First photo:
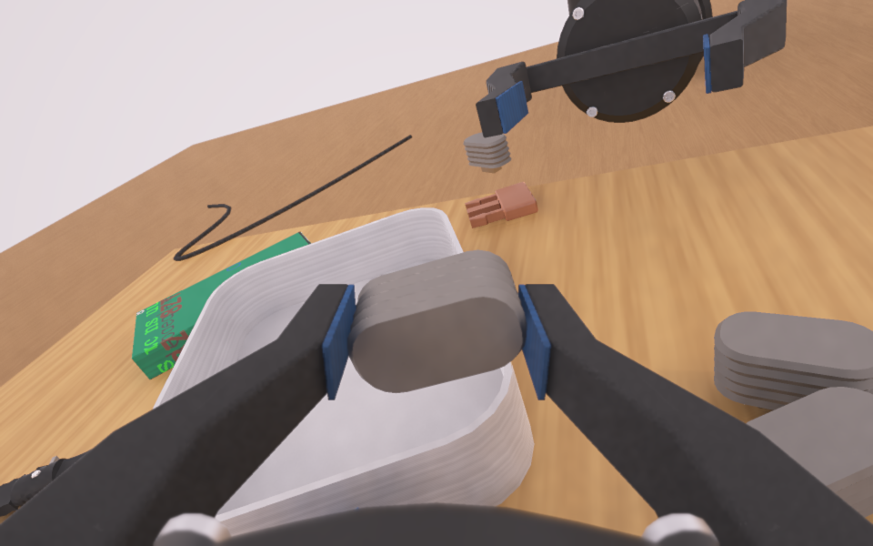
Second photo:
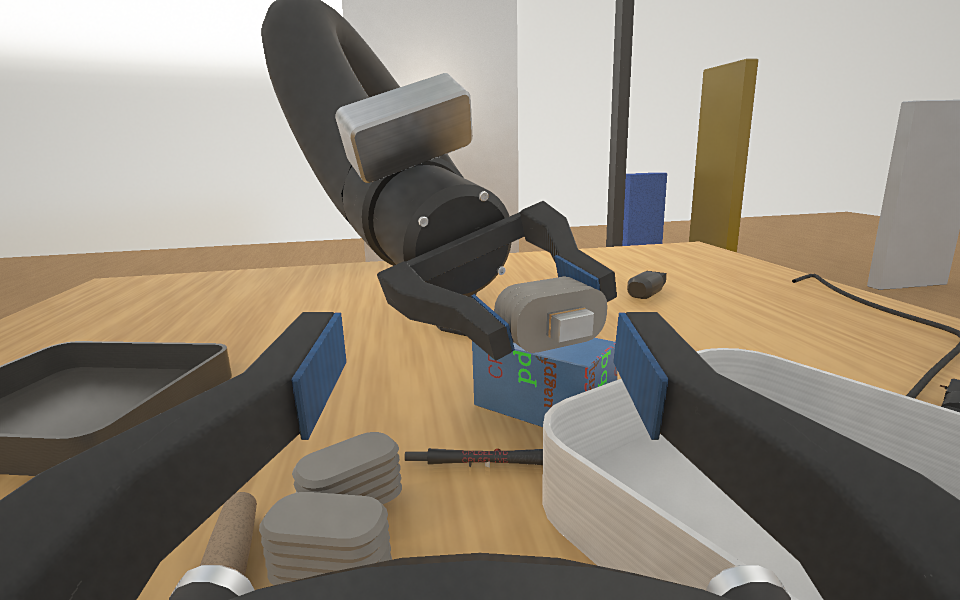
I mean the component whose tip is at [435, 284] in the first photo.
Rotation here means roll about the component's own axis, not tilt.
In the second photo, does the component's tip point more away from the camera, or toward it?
toward
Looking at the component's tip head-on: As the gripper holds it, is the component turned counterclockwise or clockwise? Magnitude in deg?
17.2° clockwise
